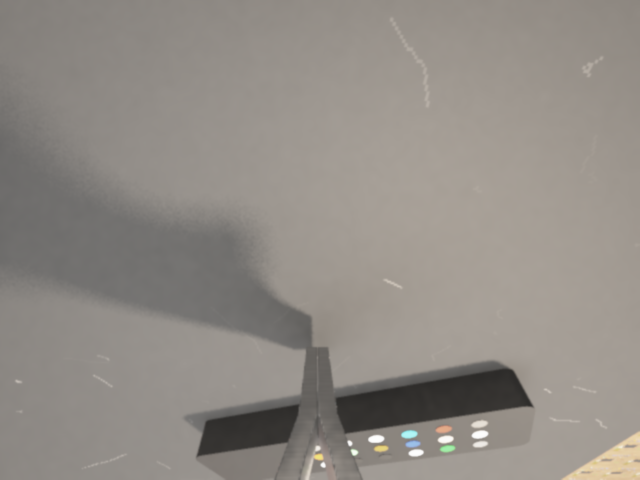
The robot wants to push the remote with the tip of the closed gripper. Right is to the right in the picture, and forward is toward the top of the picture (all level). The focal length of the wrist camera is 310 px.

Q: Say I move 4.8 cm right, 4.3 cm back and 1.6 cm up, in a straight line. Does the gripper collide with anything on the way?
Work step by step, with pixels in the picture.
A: Path of the gripper's tip: (317, 363) to (427, 451)
Height above the table: 1.1 cm to 2.7 cm
Nothing is in the way.
Answer: No
